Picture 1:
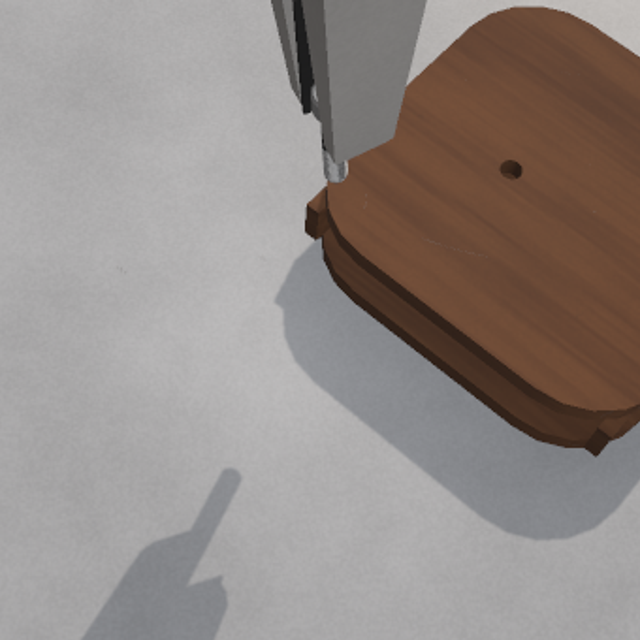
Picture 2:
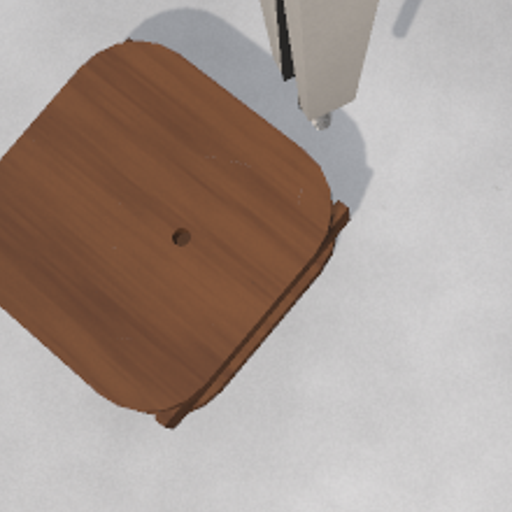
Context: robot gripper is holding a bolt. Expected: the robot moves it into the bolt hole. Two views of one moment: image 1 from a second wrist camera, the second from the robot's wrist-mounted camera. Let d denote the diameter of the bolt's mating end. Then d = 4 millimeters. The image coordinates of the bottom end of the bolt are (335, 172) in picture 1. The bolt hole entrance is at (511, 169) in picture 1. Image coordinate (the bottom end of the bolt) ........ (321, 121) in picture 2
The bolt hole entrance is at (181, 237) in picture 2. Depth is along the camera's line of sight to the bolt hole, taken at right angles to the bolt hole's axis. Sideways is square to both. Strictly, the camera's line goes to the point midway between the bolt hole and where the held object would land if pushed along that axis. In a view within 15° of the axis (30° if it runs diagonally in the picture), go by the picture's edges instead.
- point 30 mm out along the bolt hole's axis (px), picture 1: (552, 56)
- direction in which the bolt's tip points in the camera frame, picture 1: [0.03, 0.26, 0.96]
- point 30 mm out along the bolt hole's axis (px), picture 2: (141, 194)
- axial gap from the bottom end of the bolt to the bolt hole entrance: 20 mm
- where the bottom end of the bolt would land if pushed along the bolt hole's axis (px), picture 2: (330, 158)
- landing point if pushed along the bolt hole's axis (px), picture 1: (327, 241)
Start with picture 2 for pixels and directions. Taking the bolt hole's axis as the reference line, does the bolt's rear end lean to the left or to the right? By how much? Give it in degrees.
Can't tell exactly from this view: probably between 6° left and 26° right. I'd look again from closer, or from another side.
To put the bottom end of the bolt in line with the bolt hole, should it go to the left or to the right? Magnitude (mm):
38 mm left
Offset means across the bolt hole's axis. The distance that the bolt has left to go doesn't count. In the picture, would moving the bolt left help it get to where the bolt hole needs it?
Yes
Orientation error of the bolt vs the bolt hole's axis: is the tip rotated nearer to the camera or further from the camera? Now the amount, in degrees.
Hard to tell from this view: probably between 11° nearer and 21° further. I'd look again from closer, or from another side.
